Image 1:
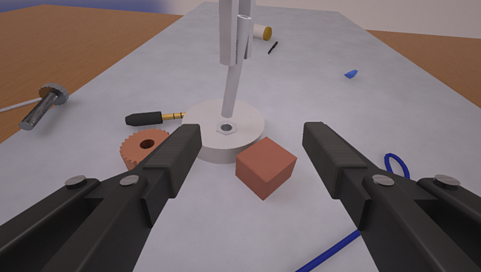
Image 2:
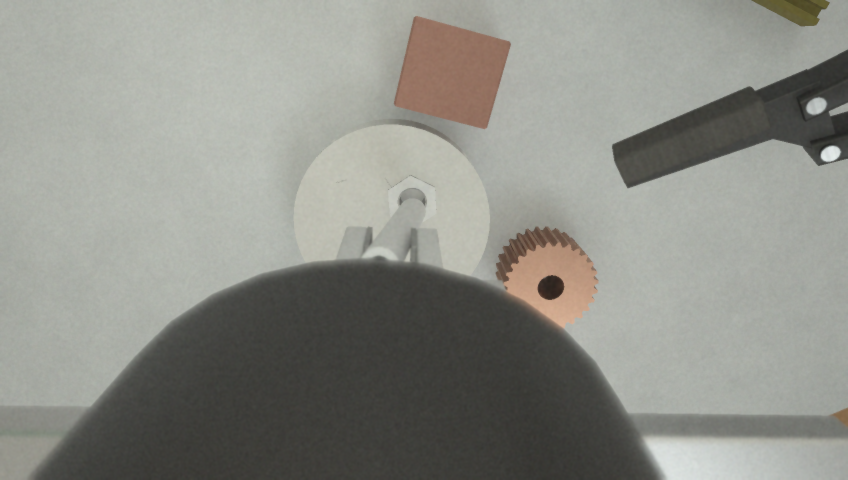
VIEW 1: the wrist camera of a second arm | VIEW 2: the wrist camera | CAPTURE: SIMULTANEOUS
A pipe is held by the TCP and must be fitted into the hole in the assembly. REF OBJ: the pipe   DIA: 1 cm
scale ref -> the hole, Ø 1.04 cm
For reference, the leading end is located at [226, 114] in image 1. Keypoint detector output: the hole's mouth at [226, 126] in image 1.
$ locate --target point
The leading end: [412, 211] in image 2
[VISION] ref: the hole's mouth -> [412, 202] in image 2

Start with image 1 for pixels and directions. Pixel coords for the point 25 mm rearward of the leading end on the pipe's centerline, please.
[231, 88]
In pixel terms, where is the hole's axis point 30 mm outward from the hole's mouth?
[226, 98]
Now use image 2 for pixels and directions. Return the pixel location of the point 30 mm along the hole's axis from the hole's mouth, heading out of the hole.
[412, 224]
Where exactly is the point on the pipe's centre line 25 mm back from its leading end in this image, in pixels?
[404, 224]
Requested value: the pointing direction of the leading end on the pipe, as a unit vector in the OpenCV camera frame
[0.09, -0.23, 0.97]
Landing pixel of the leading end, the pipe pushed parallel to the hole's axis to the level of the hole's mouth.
[412, 202]
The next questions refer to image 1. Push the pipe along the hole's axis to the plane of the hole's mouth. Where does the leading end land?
[226, 126]
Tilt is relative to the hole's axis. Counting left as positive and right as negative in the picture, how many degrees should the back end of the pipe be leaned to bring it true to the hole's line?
8°
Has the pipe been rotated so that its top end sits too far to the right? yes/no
yes
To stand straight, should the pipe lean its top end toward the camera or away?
toward
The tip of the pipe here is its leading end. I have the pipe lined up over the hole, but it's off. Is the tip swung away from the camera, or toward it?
Toward the camera.
